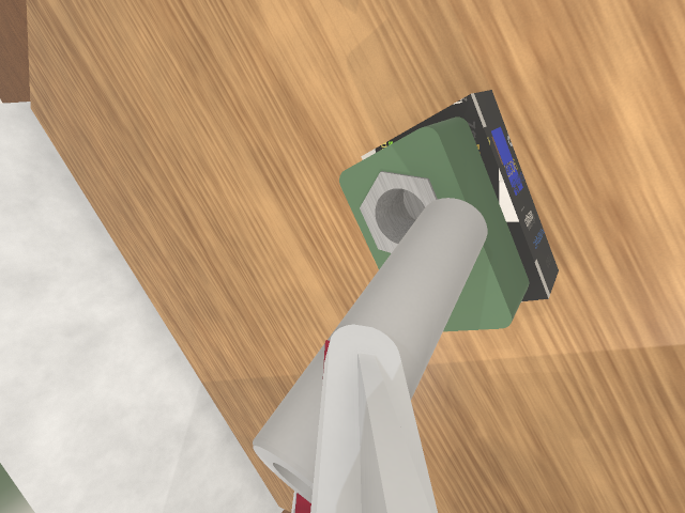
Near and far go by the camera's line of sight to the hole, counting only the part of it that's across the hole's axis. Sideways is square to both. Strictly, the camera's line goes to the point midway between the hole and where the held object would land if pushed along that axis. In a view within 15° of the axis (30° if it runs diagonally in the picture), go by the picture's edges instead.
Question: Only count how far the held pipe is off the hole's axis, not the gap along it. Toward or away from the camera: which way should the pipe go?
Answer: Away from the camera
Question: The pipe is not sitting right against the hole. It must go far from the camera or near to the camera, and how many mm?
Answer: Far from the camera, by 23.6 mm.
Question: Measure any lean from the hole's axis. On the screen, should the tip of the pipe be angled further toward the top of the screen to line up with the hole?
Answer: No
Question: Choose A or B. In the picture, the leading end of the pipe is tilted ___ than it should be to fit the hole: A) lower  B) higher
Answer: B
